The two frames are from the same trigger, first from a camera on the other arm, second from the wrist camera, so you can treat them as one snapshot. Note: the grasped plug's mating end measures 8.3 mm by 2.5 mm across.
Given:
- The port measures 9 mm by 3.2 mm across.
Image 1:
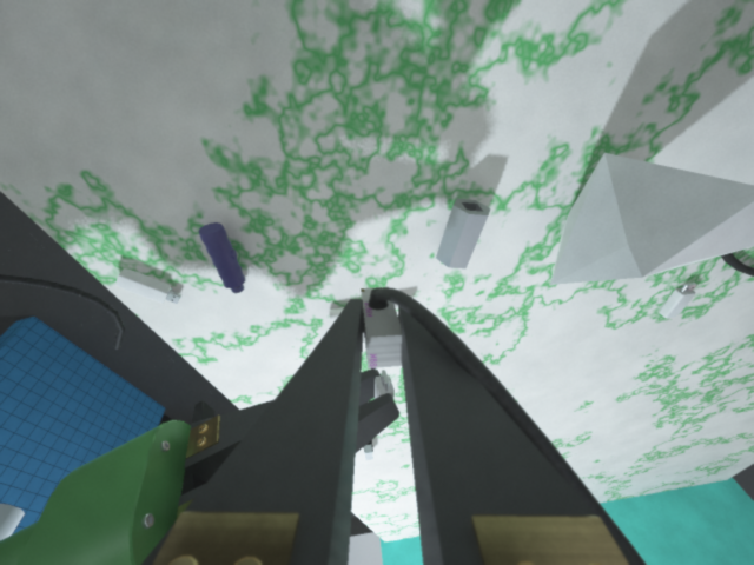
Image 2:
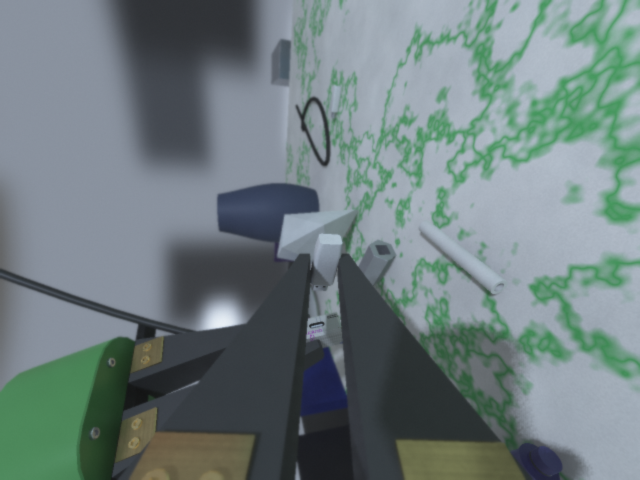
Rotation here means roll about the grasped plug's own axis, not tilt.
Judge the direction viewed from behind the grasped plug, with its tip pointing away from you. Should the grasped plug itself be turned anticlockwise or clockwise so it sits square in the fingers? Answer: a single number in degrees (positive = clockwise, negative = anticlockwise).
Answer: 6

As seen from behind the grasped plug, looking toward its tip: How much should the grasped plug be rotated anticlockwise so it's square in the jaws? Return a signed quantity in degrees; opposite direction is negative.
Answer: -6
